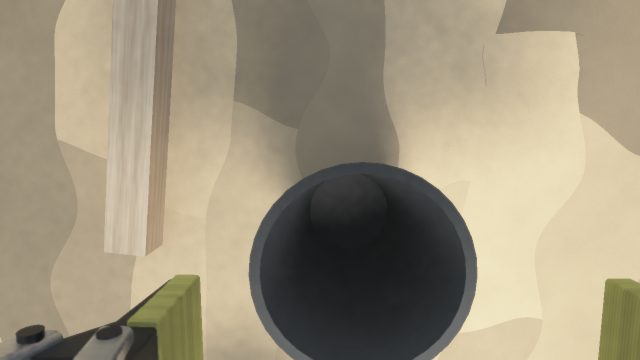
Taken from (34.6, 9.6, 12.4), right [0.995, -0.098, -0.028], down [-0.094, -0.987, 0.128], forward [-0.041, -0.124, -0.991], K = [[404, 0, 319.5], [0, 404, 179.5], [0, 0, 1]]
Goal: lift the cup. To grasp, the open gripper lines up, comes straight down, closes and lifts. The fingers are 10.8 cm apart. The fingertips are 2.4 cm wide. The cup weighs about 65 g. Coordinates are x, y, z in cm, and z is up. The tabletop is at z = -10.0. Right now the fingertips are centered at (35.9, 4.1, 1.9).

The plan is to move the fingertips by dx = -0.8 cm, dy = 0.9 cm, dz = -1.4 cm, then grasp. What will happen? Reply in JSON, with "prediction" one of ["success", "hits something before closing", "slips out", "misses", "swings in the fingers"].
{"prediction": "misses"}

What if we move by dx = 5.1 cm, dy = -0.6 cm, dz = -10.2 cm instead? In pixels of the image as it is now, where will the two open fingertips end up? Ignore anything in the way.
(361, 232) and (570, 233)

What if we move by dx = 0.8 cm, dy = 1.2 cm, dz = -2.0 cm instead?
(240, 252) and (581, 255)

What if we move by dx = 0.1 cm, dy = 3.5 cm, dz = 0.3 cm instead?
(182, 198) and (609, 199)

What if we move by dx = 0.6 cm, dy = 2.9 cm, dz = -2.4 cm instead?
(232, 200) and (568, 201)

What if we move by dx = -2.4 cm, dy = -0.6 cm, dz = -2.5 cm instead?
(160, 308) and (478, 312)
